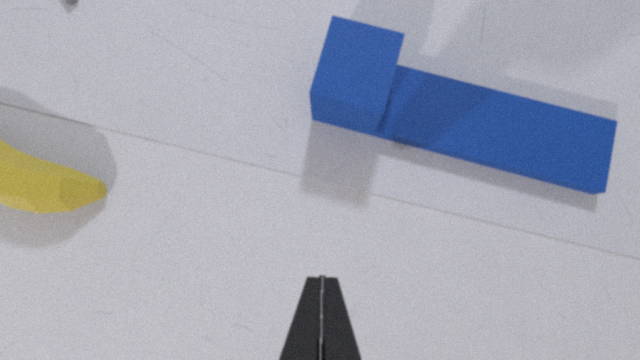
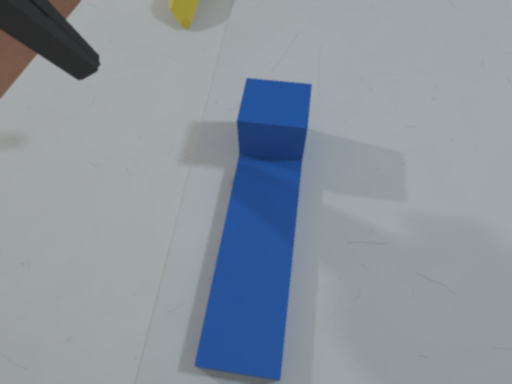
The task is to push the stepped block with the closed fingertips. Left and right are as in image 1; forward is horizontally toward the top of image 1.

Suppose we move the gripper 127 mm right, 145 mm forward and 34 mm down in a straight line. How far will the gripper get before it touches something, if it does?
All the way
